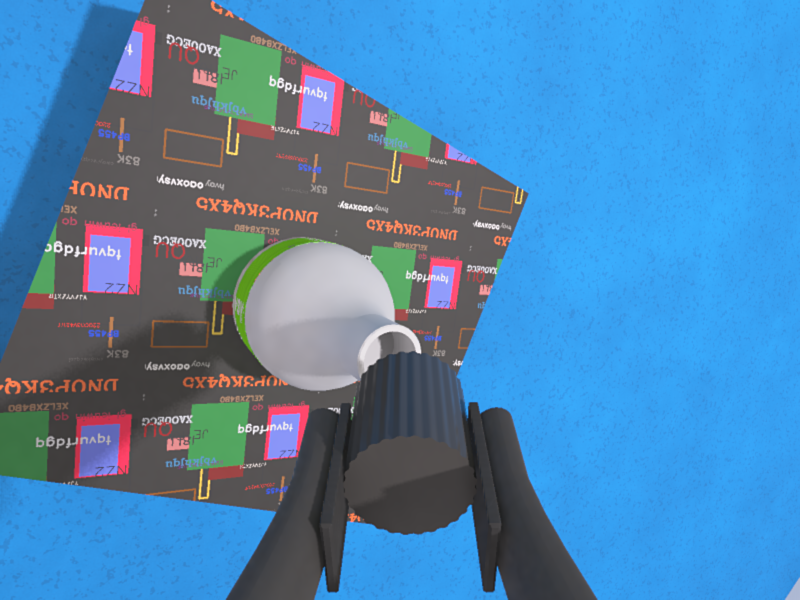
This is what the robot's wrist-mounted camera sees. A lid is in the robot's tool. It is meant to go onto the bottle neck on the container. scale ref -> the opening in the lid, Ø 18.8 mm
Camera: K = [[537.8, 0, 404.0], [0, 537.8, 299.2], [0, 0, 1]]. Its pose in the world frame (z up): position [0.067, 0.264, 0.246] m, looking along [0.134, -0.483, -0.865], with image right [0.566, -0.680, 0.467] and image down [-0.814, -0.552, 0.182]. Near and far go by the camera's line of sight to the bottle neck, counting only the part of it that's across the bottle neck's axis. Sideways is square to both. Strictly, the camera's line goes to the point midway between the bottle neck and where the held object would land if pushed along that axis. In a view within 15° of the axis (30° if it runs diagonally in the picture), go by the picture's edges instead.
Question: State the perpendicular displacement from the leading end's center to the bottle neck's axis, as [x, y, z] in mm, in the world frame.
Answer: [4.8, -4.6, 0.0]

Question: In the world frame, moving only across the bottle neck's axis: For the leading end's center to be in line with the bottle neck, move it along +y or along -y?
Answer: -y

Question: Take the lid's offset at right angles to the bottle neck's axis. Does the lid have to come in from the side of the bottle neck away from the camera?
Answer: No

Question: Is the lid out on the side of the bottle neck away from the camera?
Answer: No

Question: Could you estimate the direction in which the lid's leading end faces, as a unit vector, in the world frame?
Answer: [0.49, -0.19, -0.85]

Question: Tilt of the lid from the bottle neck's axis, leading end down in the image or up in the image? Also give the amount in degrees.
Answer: Up, 29 deg

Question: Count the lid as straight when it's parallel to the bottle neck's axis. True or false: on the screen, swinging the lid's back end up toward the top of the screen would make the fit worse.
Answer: False

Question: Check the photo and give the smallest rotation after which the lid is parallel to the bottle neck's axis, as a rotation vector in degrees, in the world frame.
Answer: [11, 29, 0]

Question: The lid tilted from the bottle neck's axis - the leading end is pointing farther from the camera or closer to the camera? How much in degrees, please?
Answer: Farther, 13 deg
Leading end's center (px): (409, 396)
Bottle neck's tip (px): (390, 359)
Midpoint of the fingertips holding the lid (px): (409, 431)
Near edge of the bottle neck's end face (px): (364, 342)
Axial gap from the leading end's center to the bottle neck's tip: 22.3 mm
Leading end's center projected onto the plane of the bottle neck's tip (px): (367, 366)
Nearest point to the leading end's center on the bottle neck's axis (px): (435, 388)
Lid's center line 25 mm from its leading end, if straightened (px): (477, 445)
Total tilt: 31 deg
